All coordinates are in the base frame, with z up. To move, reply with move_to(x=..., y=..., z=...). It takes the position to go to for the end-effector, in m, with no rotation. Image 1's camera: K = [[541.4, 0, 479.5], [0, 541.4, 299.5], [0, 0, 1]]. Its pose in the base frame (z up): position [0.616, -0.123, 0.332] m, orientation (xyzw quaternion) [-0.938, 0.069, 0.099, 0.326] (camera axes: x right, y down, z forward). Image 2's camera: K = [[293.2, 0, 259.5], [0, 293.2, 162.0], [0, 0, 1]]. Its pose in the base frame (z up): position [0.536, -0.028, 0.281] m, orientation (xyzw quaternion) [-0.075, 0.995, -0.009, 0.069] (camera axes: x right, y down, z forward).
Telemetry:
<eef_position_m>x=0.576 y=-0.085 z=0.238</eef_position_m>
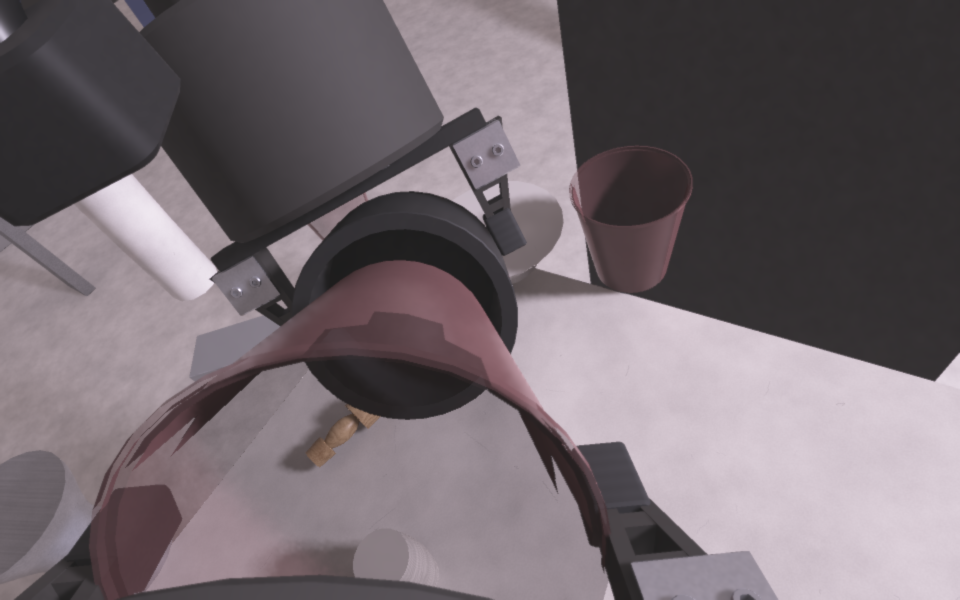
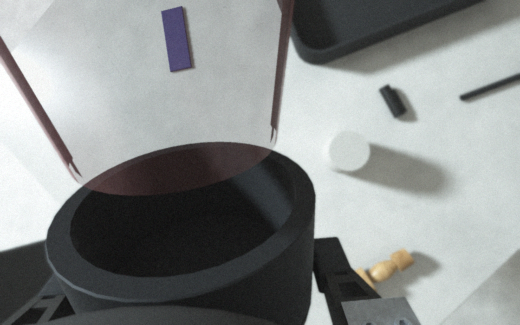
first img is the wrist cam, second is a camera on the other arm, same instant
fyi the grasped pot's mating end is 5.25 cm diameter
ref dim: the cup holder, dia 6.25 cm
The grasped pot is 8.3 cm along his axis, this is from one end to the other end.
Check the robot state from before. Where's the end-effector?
x=0.576 y=-0.085 z=0.238
